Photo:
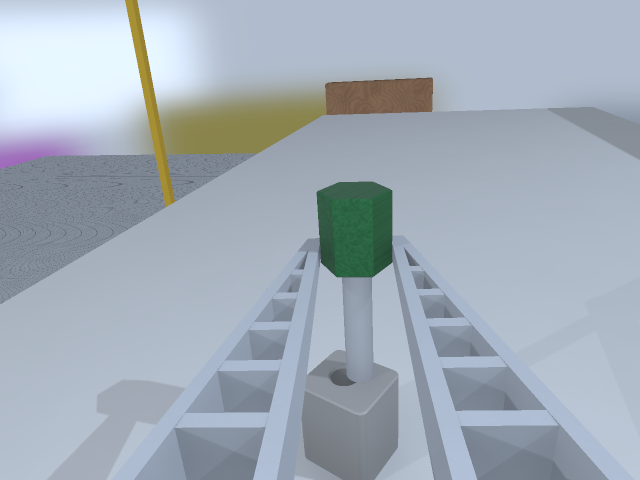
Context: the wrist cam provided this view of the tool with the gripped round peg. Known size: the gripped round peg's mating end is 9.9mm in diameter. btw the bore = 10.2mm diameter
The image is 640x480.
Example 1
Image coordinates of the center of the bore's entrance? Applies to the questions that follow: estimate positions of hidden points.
(344, 375)
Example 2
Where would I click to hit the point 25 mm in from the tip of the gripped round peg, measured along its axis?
(358, 314)
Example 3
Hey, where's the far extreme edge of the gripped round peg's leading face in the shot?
(359, 364)
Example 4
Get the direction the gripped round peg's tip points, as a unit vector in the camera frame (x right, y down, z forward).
[0.06, 0.92, 0.38]
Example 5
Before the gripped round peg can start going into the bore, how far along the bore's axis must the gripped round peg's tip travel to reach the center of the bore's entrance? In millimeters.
0.2 mm
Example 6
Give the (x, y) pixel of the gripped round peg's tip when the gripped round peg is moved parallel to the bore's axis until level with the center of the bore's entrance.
(360, 373)
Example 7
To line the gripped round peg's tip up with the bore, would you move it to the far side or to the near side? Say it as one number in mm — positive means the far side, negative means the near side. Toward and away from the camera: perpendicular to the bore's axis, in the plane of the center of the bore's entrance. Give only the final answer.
-0.8
